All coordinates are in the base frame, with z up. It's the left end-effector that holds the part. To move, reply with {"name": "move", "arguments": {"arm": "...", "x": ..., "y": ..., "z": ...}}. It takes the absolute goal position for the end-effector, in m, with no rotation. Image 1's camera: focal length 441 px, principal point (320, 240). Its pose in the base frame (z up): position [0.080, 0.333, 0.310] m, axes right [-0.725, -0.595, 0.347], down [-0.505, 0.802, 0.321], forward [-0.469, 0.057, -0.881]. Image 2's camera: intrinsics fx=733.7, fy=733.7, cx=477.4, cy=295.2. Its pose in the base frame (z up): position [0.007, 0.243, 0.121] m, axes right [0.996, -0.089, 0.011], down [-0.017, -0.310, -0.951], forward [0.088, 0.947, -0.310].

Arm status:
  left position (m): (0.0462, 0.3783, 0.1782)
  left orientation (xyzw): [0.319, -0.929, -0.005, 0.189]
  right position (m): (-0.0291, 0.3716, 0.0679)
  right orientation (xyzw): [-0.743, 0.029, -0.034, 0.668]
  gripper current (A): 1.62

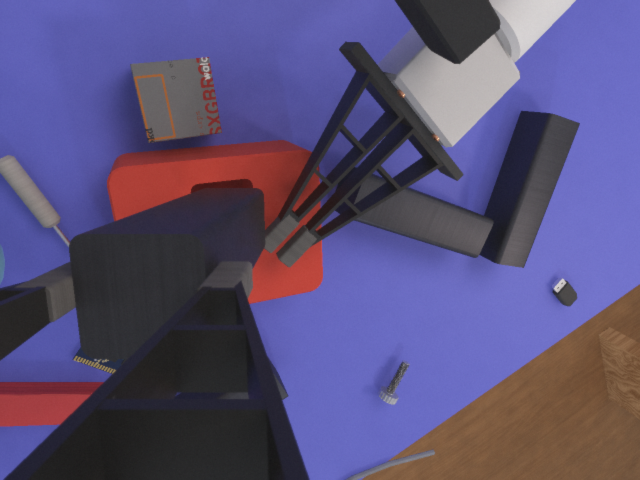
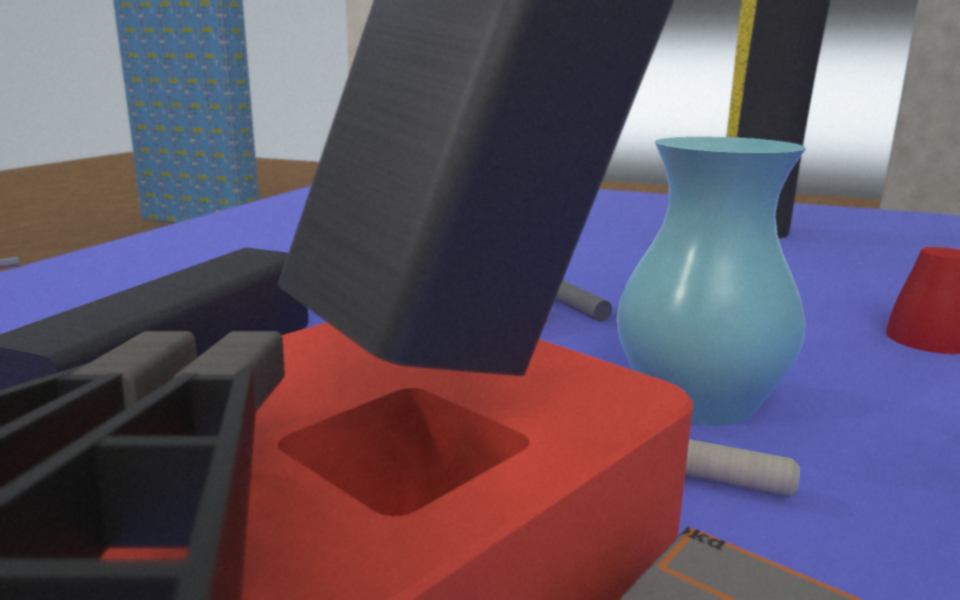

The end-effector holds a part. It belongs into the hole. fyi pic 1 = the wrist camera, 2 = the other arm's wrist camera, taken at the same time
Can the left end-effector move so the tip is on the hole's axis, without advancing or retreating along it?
{"name": "move", "arguments": {"arm": "left", "x": 0.0460, "y": 0.3794, "z": 0.1782}}

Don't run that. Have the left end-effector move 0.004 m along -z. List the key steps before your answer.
Now at (0.0462, 0.3783, 0.1782)
Move by (0.0000, 0.0000, -0.0040)
x: 0.0462 + 0.0000 = 0.0462
y: 0.3783 + 0.0000 = 0.3783
z: 0.1782 - 0.0040 = 0.1742
=> {"name": "move", "arguments": {"arm": "left", "x": 0.0462, "y": 0.3783, "z": 0.1742}}
